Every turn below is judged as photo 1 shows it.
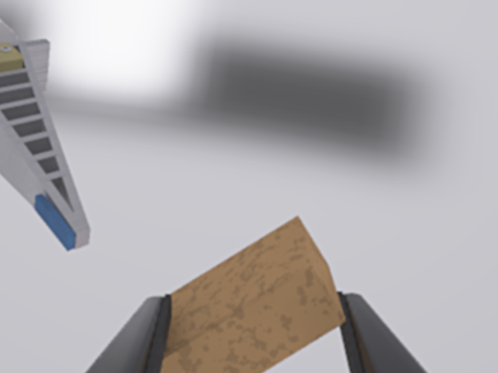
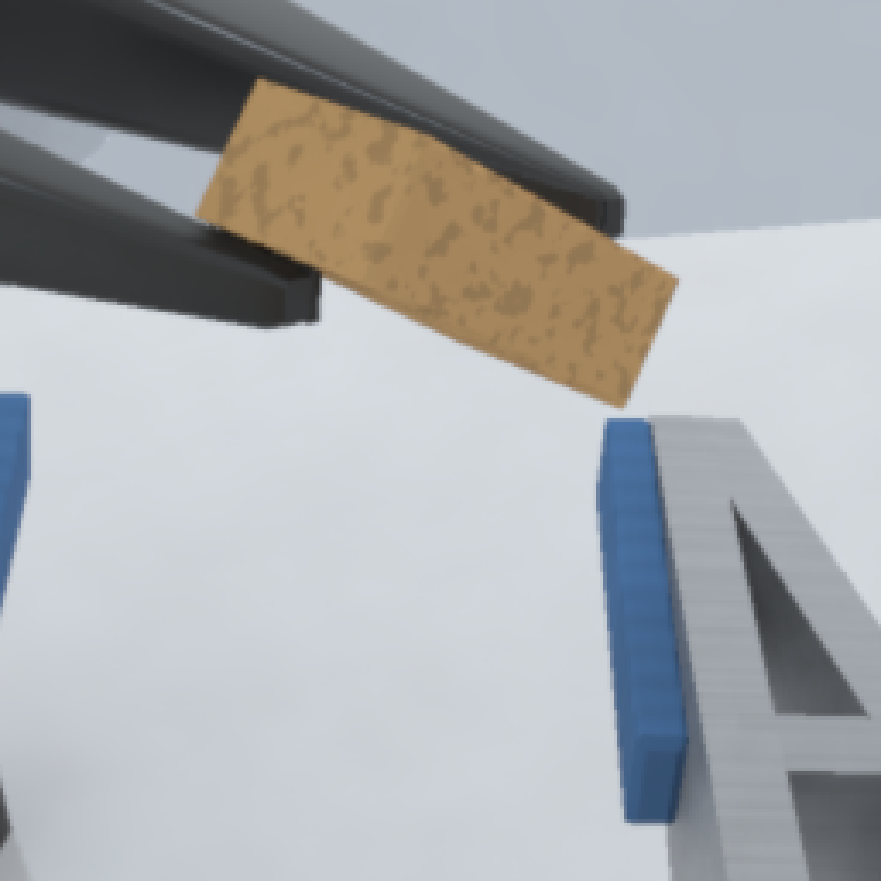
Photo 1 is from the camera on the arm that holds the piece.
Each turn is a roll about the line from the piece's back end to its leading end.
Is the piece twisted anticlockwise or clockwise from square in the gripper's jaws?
anticlockwise
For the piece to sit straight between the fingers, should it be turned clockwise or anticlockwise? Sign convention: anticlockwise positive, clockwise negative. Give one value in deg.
-29.7
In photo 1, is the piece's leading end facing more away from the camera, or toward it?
away
